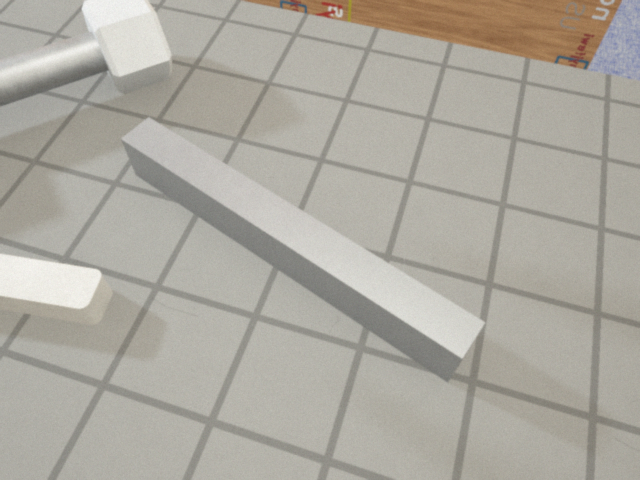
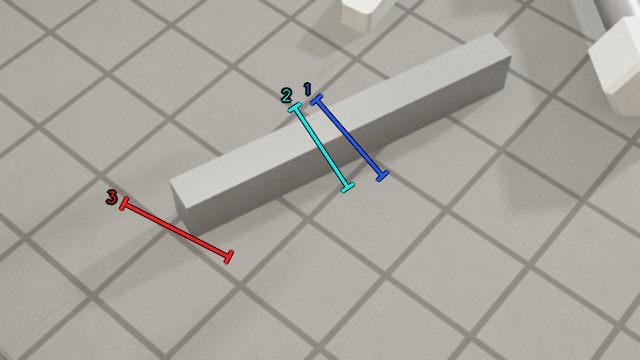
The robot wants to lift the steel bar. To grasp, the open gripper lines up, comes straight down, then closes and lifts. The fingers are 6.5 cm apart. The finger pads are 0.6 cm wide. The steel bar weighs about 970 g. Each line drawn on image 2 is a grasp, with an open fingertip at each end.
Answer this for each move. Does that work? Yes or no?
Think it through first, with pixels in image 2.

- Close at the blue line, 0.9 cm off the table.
Open fingertips: (316, 99) and (382, 175)
Way in: clear.
The fingers overlap it by 2.1 cm from their tips.
Width at the pads: 2.0 cm
Once gripped, the pads press on it head-on.
Weight: about 970 g
Center of mass: (348, 131), 0.1 cm horizontally from the middle of where it's gripped
The pads can hold that.
Answer: Yes
